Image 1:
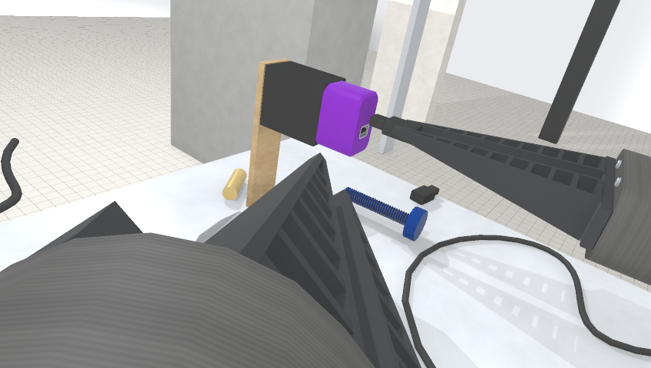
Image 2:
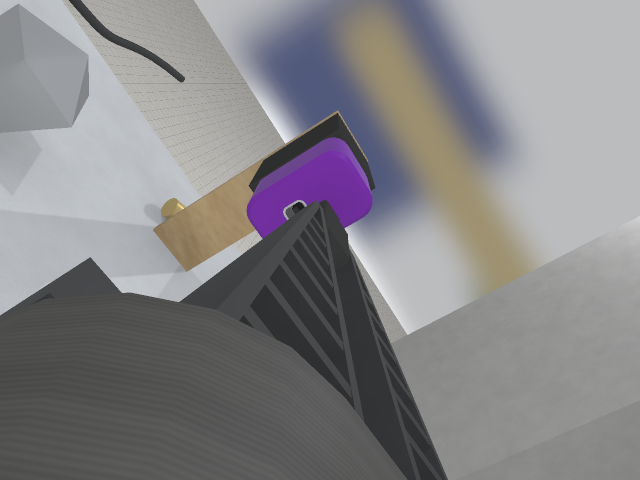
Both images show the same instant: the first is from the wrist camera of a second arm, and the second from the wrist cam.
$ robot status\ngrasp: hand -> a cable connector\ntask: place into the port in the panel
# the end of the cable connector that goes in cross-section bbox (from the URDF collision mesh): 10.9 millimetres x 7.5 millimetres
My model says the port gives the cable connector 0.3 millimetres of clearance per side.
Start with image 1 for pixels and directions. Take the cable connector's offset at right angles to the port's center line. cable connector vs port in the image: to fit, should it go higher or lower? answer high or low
low
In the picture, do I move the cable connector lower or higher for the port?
Move it lower in the picture.
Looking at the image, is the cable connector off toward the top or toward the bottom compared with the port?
It's off toward the top of the image.
